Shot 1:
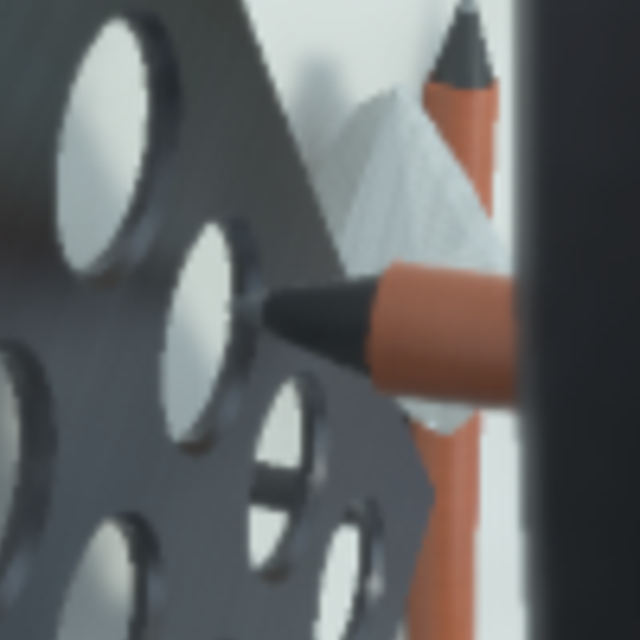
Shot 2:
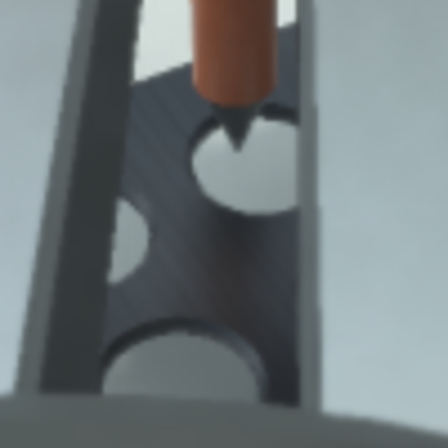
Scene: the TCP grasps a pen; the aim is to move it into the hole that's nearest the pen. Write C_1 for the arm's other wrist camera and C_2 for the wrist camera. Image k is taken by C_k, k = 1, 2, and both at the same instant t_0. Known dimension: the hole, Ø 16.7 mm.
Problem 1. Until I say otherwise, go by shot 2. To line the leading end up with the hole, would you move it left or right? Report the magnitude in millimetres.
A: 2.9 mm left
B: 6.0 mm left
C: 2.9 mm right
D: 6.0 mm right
C
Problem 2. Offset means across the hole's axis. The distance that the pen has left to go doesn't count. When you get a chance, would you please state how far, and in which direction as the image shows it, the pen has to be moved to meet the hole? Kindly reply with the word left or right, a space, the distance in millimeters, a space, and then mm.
right 2.9 mm
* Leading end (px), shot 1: x=229, y=305
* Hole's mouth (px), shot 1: x=214, y=335
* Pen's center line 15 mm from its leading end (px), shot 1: x=421, y=332
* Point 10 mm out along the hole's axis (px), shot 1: x=338, y=360
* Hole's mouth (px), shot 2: x=261, y=156
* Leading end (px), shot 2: x=237, y=148
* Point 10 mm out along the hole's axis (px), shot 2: x=263, y=102
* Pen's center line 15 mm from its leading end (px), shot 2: x=235, y=62
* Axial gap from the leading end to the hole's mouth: 1.4 mm
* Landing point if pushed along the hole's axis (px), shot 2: x=237, y=156
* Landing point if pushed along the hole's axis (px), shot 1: x=212, y=302
